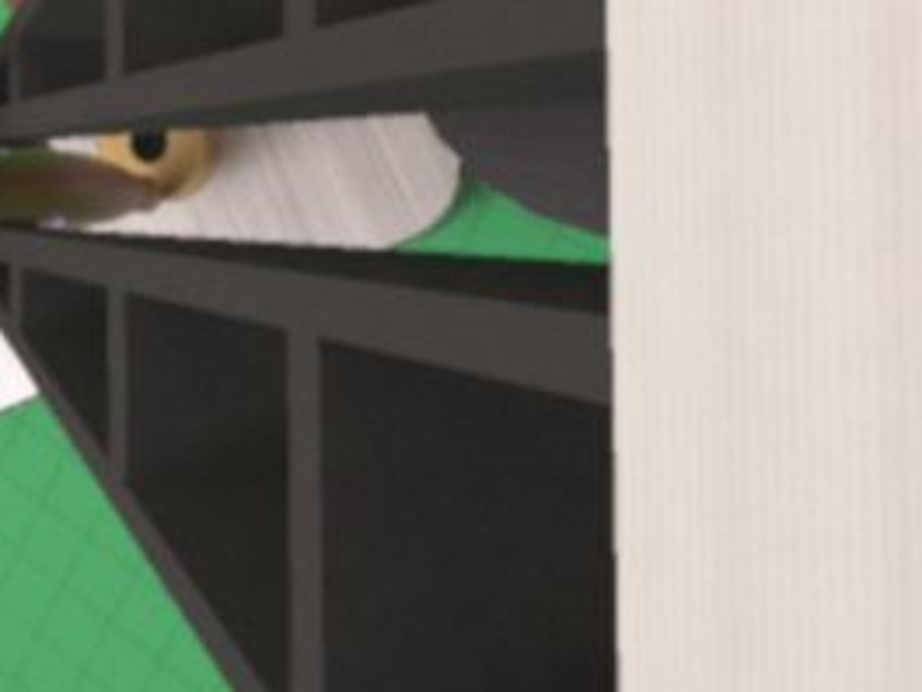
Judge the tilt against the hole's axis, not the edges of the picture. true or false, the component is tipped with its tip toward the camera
true
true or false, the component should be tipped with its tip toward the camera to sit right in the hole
false
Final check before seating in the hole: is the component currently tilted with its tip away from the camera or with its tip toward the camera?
It is tilted with its tip 2.1° toward the camera.
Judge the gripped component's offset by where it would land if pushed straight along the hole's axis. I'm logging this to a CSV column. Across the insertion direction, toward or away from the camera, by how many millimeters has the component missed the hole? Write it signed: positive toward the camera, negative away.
1.1
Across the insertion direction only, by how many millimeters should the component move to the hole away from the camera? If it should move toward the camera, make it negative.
+1.1 mm
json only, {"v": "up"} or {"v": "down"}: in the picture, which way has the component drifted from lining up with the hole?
{"v": "down"}
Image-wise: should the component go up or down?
Up
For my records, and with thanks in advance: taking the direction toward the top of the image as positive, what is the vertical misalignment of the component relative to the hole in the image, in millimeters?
-6.6 mm
